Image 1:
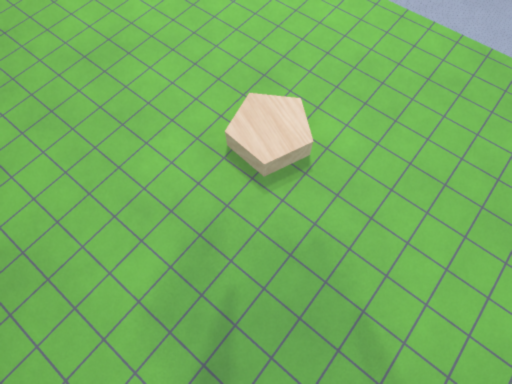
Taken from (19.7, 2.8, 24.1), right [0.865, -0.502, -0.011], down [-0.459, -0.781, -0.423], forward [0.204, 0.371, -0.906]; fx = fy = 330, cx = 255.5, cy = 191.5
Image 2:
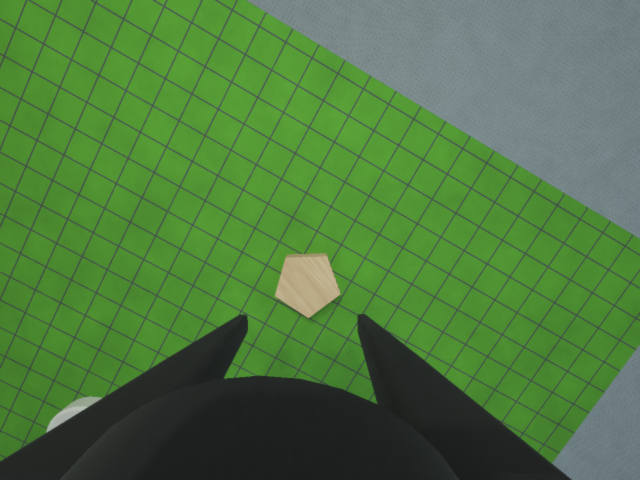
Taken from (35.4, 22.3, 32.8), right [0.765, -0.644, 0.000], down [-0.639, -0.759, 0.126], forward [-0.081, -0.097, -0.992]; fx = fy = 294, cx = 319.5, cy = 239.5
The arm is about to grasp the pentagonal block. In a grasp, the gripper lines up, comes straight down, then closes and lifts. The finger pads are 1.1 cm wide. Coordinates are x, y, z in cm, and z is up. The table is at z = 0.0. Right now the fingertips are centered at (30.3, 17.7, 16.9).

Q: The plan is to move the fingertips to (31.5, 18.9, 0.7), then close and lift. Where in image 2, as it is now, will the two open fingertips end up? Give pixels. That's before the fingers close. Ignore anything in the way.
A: (284, 248) and (340, 248)

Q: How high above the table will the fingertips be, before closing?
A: 0.7 cm

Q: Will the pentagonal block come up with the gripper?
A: No.
